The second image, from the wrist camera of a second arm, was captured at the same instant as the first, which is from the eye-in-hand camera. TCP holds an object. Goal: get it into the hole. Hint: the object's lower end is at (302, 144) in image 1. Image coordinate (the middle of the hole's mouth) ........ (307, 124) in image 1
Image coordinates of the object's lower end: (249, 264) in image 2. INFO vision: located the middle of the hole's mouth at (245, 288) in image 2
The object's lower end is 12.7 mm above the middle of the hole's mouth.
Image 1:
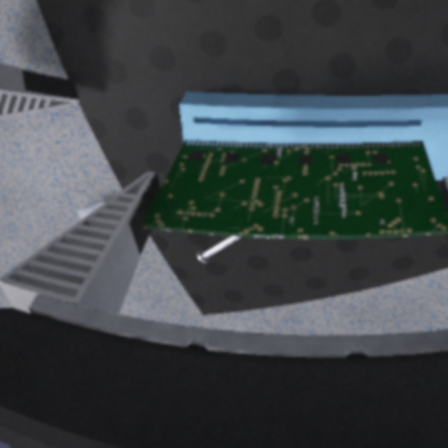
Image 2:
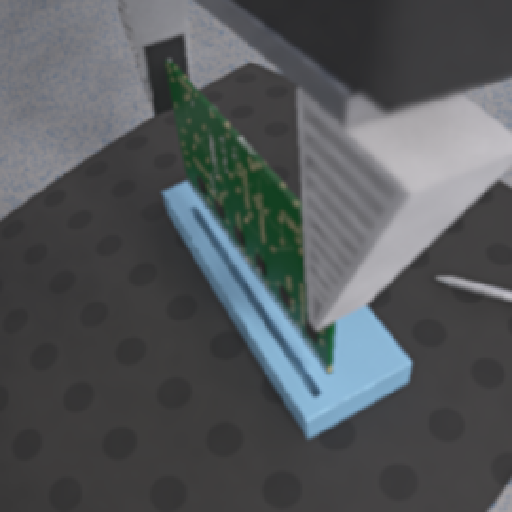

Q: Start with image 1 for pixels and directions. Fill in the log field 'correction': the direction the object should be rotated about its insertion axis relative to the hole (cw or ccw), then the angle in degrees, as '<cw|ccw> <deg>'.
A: cw 2

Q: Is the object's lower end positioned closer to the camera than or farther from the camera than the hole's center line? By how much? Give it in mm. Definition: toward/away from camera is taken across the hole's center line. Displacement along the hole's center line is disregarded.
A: 2.4 mm farther

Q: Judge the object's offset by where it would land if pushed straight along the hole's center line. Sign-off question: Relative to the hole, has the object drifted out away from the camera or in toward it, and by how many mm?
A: Out away from the camera, 2.4 mm

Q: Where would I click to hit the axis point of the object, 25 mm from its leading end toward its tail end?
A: (298, 181)

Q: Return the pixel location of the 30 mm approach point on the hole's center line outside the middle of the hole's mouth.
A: (306, 163)

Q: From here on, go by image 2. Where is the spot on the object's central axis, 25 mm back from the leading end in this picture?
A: (242, 209)

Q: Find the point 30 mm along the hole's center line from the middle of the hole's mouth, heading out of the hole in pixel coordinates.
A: (233, 226)

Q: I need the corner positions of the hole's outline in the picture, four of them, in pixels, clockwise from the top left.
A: (189, 210), (196, 206), (320, 391), (312, 395)

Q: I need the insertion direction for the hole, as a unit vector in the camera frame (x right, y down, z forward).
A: [-0.01, 0.54, 0.84]

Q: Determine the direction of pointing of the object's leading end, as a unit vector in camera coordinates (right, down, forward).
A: [-0.04, 0.53, 0.85]

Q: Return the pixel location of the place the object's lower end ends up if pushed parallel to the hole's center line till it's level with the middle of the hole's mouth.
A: (253, 288)

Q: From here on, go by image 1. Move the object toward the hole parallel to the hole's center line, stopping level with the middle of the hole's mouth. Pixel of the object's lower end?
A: (303, 128)
